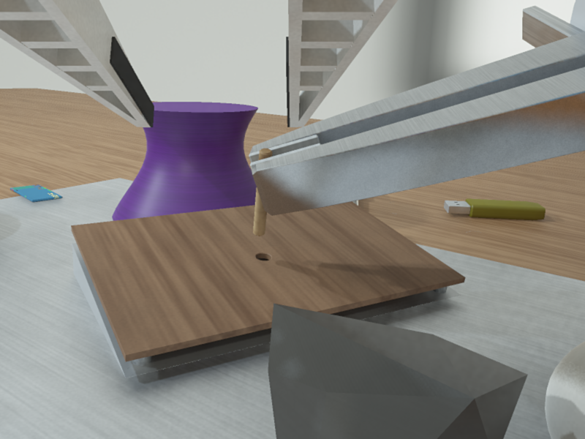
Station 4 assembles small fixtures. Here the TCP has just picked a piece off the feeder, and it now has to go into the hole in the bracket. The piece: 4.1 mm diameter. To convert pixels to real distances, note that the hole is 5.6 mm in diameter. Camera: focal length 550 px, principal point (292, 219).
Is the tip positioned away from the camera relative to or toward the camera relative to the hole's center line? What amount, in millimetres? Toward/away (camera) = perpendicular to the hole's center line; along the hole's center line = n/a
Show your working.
Tip at (259, 233), hole at (263, 256)
Gap along the axis ≈ 9.3 mm
Pushed straight in, it lands at (256, 257)
Its miss has a component of 1.1 px toward the camera
Scale that way ≈ 1.35 px/mm
Offset = 1.1 / 1.35 = 0.8 mm
So: toward, 0.8 mm
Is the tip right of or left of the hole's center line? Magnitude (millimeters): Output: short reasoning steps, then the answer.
Tip at (259, 233), hole at (263, 256)
Gap along the axis ≈ 9.3 mm
Pushed straight in, it lands at (256, 257)
Its miss has a component of 6.8 px left
Scale that way ≈ 2.85 px/mm
Offset = 6.8 / 2.85 = 2.4 mm
So: left, 2.4 mm
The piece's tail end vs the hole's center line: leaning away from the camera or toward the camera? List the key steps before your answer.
If it were straight, the piece would be seen about 64° from end-on
It's seen about 54° from end-on
Its tail end leans 64 - 54 = 10° toward the camera, so its tip points away from the camera
So: toward
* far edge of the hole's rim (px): (263, 252)
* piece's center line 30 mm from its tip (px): (265, 156)
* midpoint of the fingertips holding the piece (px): (256, 182)
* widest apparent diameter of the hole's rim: 16 px
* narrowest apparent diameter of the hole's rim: 7 px
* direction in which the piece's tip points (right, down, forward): [-0.10, 0.82, 0.56]
